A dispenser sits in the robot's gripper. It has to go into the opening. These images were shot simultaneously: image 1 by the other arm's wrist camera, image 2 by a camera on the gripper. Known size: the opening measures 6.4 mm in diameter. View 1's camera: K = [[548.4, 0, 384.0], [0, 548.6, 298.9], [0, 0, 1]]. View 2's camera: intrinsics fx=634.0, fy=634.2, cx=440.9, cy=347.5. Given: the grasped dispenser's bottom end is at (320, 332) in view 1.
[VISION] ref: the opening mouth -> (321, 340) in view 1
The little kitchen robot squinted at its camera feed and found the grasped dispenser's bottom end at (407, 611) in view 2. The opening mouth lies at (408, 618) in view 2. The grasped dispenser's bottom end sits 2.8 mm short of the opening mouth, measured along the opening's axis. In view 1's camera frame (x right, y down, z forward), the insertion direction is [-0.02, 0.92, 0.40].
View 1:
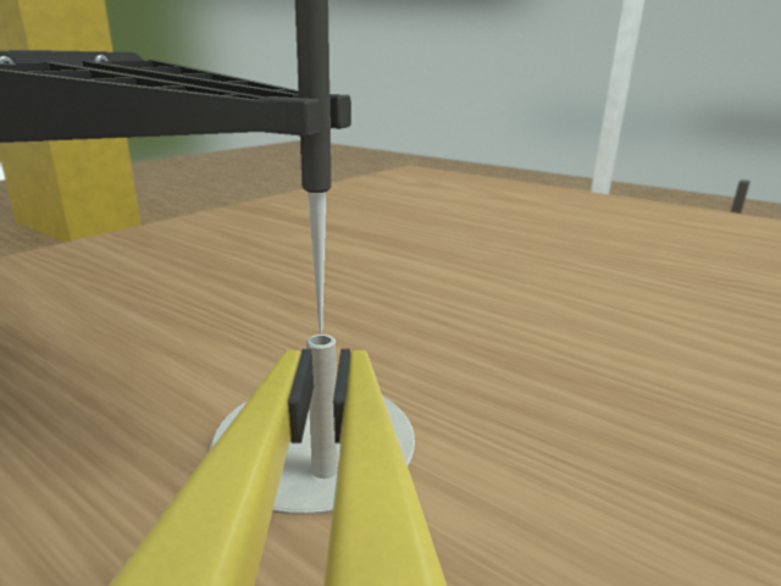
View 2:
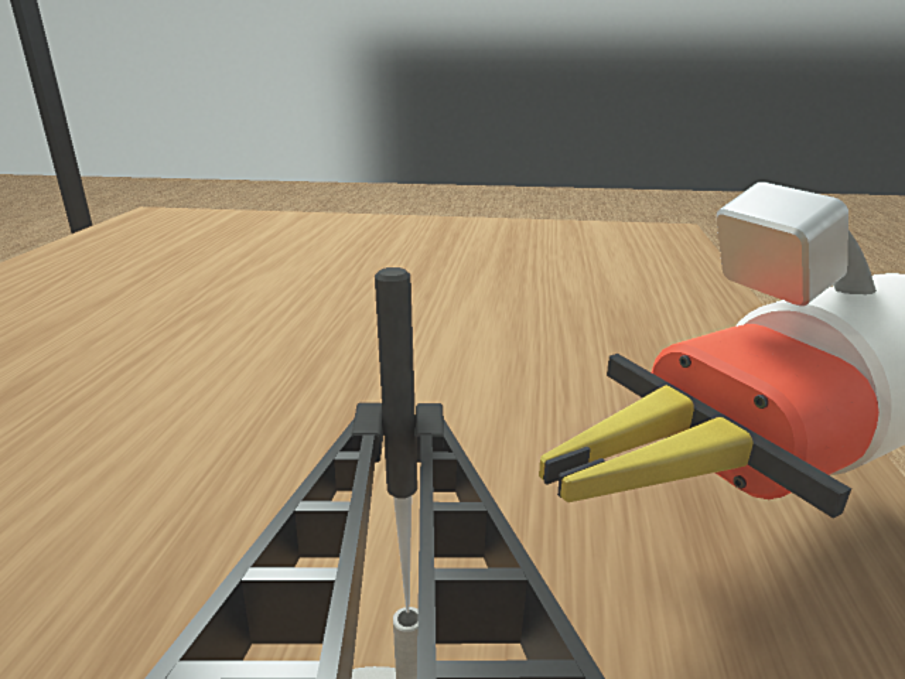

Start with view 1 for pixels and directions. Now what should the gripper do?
It's lined up and straight, so slide it straight in.
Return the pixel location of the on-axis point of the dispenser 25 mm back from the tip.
(318, 256)
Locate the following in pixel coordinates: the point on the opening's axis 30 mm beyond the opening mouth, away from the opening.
(318, 248)
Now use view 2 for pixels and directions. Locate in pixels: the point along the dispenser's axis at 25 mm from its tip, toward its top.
(404, 546)
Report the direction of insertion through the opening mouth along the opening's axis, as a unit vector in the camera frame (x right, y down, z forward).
[0.01, 0.90, 0.43]
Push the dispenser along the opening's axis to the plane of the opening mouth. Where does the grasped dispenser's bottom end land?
(408, 618)
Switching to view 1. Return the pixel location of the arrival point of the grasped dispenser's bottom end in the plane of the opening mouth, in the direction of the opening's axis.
(320, 340)
